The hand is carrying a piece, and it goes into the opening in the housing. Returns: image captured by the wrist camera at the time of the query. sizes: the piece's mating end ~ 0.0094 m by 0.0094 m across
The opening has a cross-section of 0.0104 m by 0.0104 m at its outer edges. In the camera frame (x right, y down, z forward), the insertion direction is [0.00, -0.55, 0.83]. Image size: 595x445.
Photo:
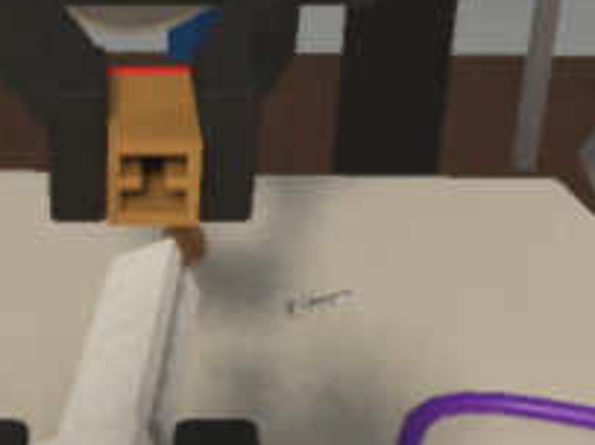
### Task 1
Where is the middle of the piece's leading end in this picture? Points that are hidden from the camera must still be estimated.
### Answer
[156, 273]
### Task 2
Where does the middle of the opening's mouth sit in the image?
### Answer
[153, 185]
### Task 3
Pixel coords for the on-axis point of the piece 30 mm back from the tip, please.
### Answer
[127, 394]
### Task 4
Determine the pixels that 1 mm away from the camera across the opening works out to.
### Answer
5.7
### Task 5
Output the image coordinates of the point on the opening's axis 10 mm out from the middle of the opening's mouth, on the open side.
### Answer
[156, 216]
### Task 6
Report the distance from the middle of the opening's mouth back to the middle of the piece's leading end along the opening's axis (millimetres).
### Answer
19.1 mm
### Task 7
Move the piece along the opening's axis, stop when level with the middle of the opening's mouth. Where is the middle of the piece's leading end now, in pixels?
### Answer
[151, 208]
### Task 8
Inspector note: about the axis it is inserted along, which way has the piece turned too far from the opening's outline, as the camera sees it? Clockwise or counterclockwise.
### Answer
counterclockwise
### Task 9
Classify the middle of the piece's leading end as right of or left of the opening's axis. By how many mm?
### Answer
Left, 0.6 mm
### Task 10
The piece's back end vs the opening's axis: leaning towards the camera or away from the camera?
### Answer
Towards
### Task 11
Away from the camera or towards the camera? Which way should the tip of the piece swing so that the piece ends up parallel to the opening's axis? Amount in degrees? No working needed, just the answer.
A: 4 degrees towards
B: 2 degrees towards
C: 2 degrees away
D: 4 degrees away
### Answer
A
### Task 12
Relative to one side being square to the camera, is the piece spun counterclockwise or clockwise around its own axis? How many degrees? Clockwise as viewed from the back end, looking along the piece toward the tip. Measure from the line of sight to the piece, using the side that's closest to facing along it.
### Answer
Counterclockwise, 36 degrees
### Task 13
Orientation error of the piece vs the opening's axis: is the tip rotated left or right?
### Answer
Right
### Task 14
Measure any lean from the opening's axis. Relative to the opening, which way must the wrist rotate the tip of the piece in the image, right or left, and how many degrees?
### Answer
Left, 9 degrees
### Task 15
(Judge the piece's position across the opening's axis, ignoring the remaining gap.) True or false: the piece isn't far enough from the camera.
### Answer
False
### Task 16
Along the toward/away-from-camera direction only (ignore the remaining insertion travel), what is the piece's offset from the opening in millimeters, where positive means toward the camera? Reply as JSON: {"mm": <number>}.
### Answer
{"mm": -4.2}
